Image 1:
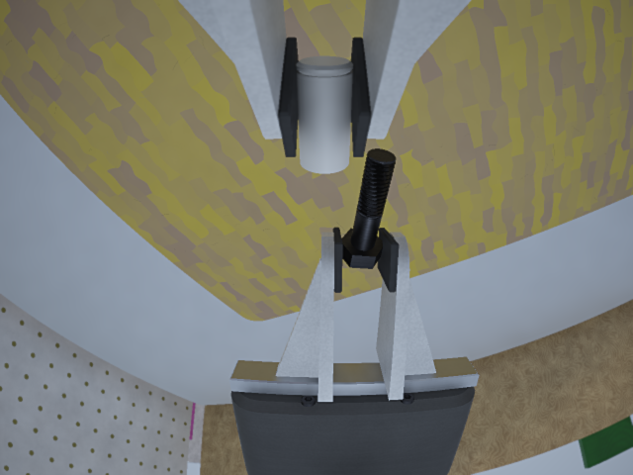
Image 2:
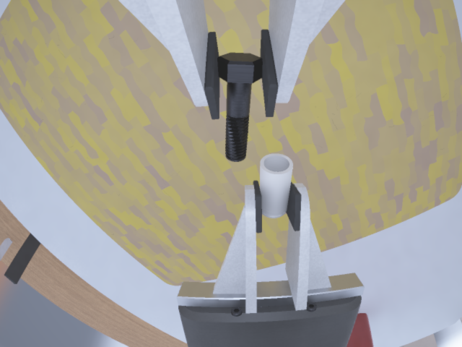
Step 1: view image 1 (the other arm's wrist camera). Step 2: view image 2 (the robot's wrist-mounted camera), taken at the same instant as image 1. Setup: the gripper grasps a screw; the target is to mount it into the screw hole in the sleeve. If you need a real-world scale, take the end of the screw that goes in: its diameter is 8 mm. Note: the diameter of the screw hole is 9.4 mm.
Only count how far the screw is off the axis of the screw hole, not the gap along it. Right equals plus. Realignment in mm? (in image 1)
-14.3 mm

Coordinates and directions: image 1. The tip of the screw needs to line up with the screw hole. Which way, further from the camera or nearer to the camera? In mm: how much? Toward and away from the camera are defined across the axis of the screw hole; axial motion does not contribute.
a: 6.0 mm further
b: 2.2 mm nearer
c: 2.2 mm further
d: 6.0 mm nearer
d

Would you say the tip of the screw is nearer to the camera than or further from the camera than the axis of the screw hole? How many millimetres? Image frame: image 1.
further, 6.0 mm

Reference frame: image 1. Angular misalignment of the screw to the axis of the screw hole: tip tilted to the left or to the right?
right
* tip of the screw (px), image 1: (381, 155)
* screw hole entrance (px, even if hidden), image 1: (324, 161)
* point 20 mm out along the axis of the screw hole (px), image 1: (324, 224)
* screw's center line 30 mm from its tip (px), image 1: (363, 240)
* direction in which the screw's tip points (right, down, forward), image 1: [0.09, -0.73, -0.67]
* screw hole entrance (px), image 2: (276, 163)
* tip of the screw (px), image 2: (235, 155)
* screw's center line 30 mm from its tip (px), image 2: (239, 78)
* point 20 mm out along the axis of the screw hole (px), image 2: (279, 113)
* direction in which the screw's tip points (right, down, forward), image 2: [-0.04, 0.75, 0.66]
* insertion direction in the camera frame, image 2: [0.05, 0.75, 0.66]
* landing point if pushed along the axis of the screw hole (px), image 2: (235, 157)
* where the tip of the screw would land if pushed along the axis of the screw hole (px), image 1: (382, 153)
